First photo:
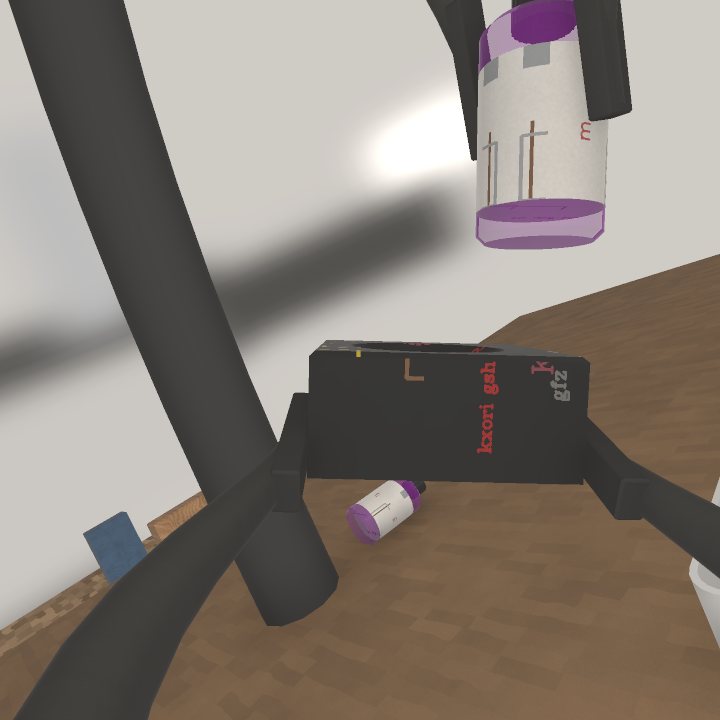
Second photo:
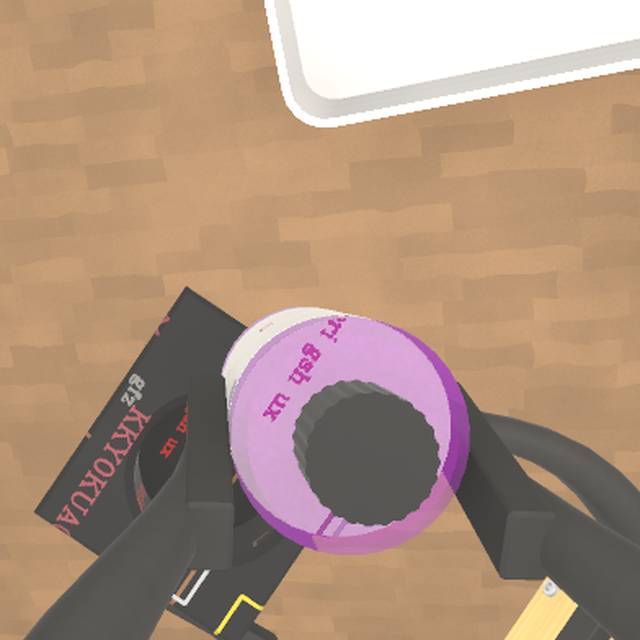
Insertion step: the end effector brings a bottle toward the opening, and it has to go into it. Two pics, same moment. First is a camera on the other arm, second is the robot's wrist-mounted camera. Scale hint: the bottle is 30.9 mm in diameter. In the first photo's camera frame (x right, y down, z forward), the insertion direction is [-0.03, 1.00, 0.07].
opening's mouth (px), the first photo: (426, 347)
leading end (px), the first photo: (537, 243)
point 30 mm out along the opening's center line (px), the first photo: (430, 229)
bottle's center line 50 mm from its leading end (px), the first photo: (542, 39)
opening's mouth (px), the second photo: (214, 479)
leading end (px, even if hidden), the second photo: (302, 388)
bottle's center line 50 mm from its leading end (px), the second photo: (349, 436)
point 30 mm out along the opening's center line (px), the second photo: (220, 513)
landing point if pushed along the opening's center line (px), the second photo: (284, 375)
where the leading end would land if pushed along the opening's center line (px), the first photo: (532, 349)
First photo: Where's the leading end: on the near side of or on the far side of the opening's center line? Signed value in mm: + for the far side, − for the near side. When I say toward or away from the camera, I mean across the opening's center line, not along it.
6.3
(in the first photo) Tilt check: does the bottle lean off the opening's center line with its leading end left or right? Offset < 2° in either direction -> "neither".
neither
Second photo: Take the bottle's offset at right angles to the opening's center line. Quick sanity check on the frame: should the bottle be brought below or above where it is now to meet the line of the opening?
Below
